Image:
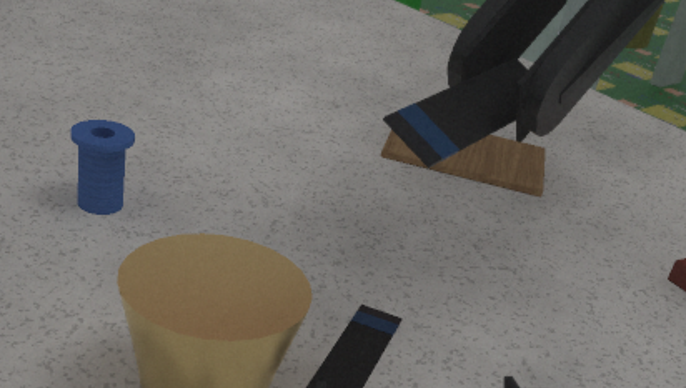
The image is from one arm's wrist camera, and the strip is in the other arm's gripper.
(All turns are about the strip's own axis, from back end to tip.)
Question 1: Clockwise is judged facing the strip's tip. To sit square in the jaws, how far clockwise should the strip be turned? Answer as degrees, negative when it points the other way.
-18
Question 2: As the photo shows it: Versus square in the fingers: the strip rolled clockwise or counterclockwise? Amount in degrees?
Clockwise, 18 deg
